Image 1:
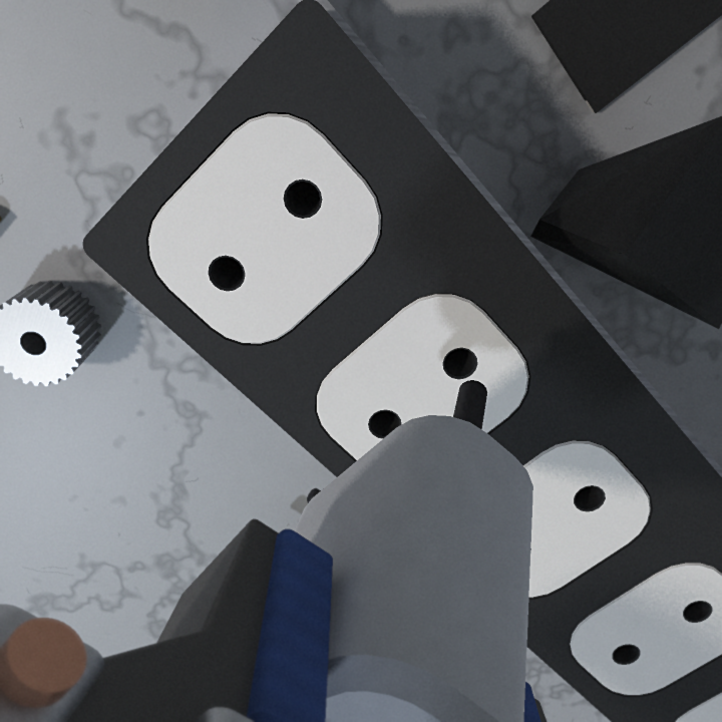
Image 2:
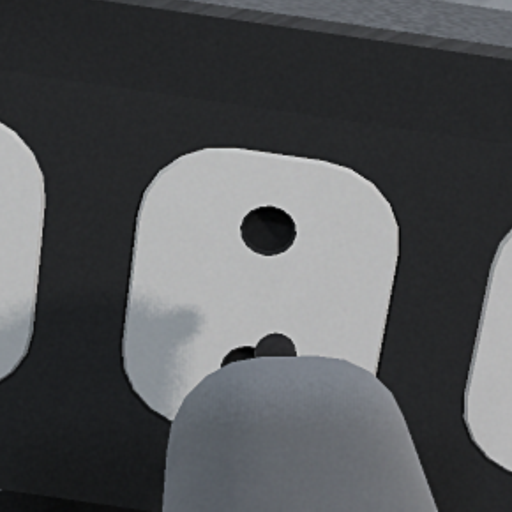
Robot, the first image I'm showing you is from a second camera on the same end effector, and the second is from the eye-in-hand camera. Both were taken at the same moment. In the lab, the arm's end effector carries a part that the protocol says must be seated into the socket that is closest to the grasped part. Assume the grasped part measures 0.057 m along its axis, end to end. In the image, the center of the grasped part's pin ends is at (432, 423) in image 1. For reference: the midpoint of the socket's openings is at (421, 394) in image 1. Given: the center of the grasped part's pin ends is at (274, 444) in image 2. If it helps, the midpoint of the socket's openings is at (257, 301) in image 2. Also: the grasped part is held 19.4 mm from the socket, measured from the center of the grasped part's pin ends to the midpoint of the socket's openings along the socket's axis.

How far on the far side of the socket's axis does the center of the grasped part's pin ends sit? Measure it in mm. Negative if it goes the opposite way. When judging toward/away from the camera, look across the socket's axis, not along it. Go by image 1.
-4.5
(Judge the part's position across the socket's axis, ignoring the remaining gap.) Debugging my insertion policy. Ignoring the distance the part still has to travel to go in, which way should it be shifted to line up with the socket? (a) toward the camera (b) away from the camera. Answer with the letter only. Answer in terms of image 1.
b
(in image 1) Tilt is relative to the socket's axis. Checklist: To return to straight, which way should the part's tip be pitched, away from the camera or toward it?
The tip should be pitched 4° away from the camera.
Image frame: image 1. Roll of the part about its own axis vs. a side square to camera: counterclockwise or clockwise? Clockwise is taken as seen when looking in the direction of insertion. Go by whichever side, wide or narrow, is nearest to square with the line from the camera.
clockwise
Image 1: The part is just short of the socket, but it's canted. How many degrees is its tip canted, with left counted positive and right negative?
-16°
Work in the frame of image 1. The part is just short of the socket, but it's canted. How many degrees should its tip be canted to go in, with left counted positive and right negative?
+16°
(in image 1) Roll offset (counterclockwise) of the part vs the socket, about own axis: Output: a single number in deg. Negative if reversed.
7
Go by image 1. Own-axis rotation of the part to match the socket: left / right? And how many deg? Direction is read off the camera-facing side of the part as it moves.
right, 7°
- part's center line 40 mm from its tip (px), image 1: (378, 630)
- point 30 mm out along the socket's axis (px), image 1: (439, 484)
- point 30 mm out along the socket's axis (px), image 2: (235, 493)
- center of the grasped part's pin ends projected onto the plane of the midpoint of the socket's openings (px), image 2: (283, 327)
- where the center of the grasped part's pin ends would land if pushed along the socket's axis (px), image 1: (421, 373)
